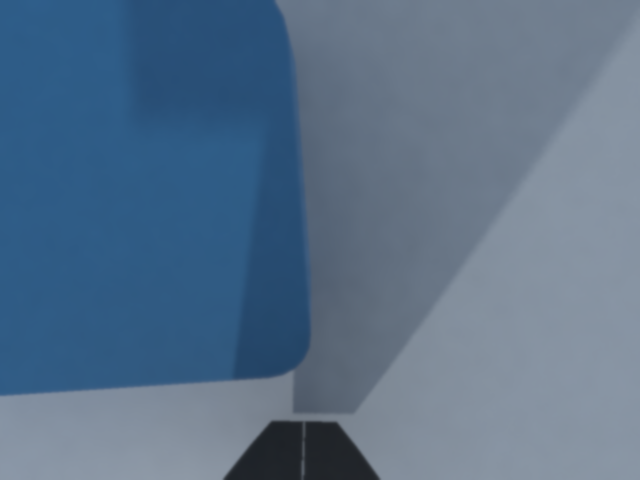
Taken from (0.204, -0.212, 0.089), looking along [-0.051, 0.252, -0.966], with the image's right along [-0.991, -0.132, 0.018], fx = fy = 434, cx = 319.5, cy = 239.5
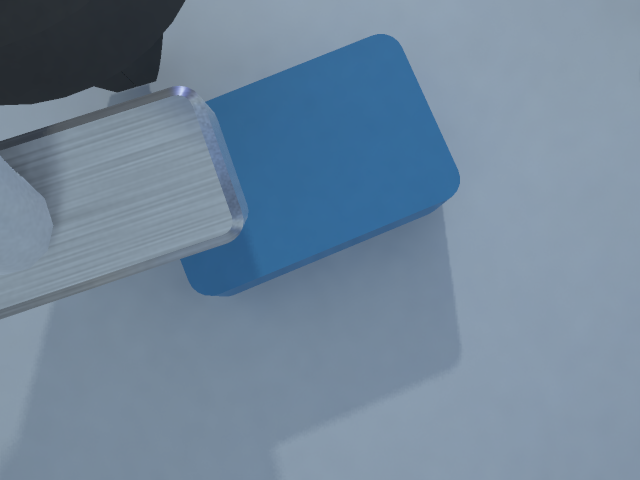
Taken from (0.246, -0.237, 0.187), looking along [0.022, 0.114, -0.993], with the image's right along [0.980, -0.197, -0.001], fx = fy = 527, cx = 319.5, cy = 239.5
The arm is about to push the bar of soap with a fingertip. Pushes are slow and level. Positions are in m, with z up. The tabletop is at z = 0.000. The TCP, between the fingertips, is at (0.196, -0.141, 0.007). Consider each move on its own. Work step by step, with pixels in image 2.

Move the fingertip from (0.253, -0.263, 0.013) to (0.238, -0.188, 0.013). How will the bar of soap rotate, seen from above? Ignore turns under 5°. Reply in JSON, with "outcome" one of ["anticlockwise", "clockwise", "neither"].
Center of mass: (299, 171)
Path: (357, 376) to (269, 163)
Looking along the push, its line passes 0.009 m left of the center of mass.
Pushing on the left turns it clockwise.
Answer: {"outcome": "clockwise"}

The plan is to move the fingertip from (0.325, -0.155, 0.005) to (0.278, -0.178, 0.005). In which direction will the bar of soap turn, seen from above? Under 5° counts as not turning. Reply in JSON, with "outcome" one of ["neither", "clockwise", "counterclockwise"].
Center of mass: (299, 171)
Path: (488, 36) to (375, 121)
The line of the push goes through the center of mass.
That leaves almost no lever to turn it.
Answer: {"outcome": "neither"}

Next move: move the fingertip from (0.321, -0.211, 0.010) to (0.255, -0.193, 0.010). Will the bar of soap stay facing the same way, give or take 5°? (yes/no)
Center of mass: (299, 171)
Path: (520, 181) to (319, 170)
Looking along the push, its line passes 0.002 m right of the center of mass.
That leaves almost no lever to turn it.
Answer: yes
